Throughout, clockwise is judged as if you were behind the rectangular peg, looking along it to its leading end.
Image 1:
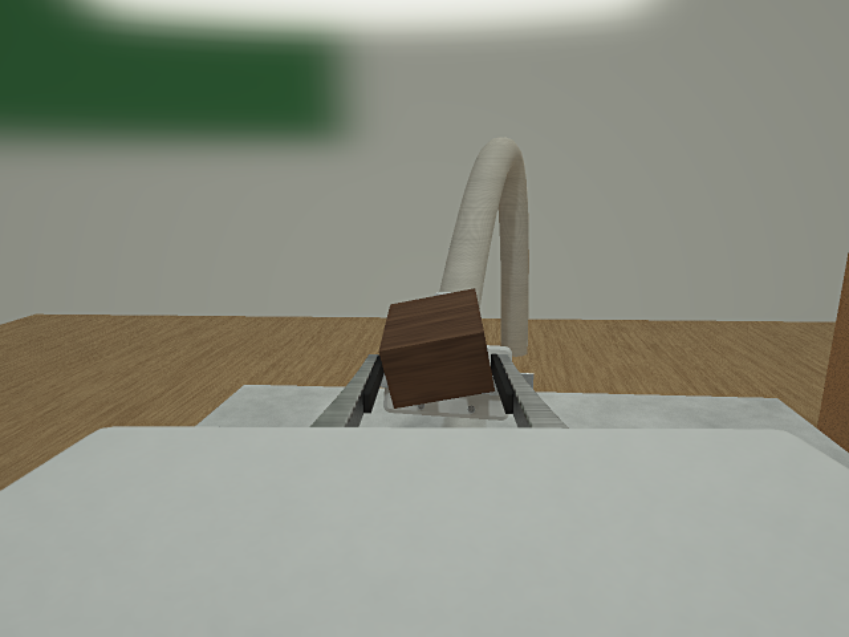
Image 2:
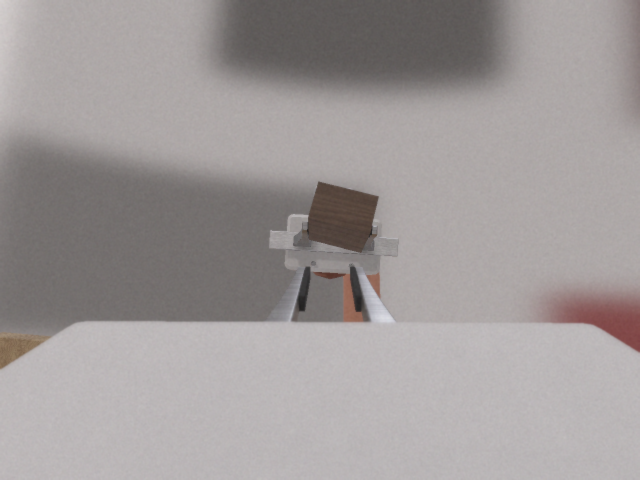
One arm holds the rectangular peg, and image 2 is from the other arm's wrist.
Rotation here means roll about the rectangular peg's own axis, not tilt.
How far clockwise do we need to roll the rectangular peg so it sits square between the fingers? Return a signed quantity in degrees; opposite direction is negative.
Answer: 11
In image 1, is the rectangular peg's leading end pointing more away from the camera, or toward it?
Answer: away
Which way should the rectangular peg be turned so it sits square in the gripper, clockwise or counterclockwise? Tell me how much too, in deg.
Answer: 11° clockwise
